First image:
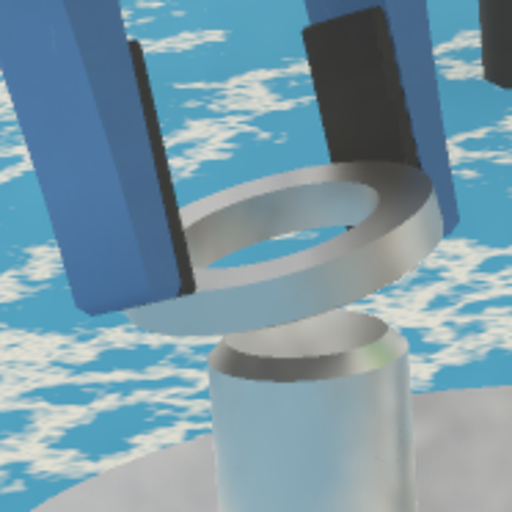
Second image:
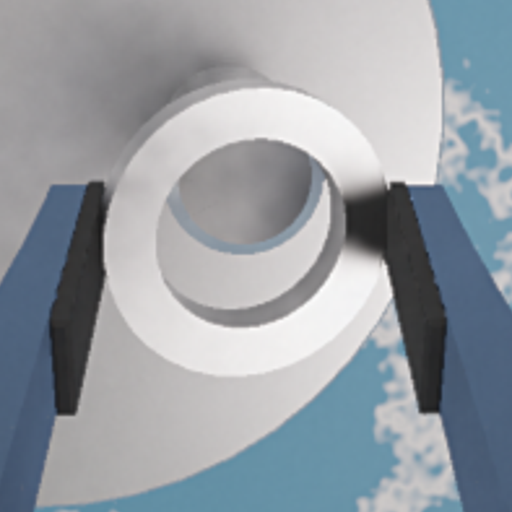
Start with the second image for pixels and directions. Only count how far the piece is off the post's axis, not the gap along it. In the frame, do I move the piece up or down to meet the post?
up
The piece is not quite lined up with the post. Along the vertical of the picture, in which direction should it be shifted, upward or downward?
Upward
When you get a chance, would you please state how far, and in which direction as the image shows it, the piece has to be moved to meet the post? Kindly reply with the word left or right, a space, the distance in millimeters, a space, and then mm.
right 1.0 mm
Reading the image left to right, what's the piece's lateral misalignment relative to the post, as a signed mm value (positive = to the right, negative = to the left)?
-1.0 mm
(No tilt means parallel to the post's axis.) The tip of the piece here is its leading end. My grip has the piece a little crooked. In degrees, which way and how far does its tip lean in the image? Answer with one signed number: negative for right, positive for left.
10°
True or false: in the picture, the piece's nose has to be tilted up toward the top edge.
False
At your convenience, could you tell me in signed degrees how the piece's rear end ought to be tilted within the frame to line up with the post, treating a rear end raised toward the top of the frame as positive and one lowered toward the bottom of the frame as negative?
+5°
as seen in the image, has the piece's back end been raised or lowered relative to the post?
it's been lowered.
